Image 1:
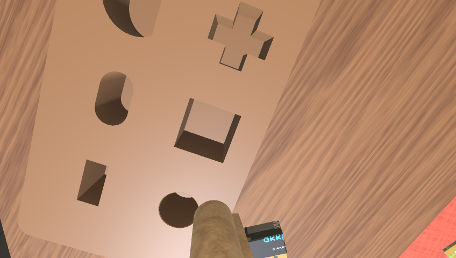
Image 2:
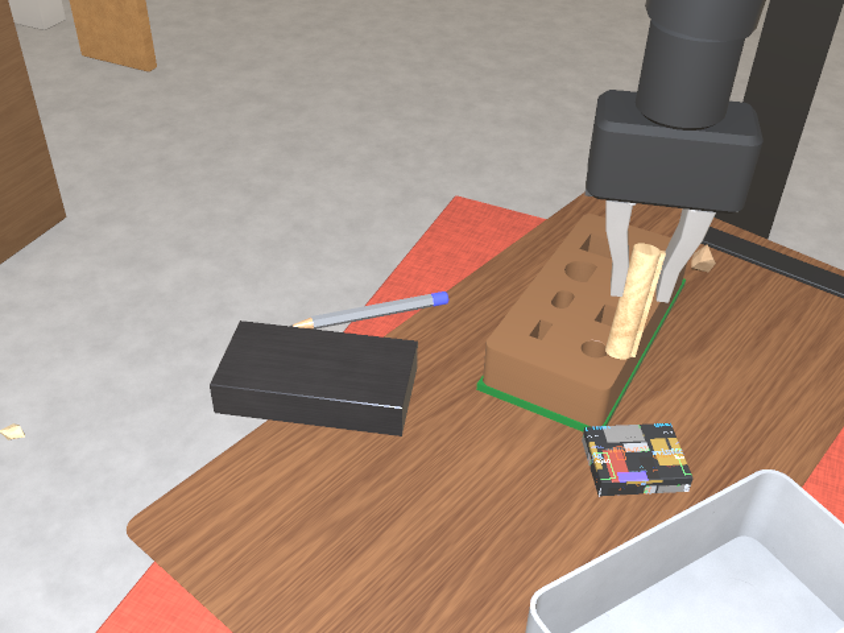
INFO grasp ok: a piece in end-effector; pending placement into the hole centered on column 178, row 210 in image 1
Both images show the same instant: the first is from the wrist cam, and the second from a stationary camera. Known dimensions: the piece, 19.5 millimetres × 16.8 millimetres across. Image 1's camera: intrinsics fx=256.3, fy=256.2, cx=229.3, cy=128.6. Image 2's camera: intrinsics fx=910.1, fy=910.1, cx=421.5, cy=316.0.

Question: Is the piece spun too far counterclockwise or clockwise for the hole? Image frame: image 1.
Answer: Counterclockwise

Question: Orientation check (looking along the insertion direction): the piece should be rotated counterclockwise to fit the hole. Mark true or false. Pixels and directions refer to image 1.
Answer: False

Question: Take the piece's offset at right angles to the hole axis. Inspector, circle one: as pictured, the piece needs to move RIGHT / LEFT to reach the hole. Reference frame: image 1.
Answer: Left

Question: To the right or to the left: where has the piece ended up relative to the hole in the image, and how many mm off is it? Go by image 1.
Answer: To the right, 15.3 mm

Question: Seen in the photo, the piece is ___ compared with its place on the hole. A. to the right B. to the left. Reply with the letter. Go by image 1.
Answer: A

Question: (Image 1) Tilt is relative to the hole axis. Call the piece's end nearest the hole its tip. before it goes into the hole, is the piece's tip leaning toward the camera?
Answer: no

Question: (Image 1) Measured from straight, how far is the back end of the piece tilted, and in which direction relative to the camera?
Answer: 12°, toward the camera

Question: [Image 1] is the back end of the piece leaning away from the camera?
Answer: no

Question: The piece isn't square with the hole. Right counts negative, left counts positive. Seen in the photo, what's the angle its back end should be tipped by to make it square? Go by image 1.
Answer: 3°

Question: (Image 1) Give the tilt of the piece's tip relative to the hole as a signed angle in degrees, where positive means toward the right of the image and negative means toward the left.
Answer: -3°

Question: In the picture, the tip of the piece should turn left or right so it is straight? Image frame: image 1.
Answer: right
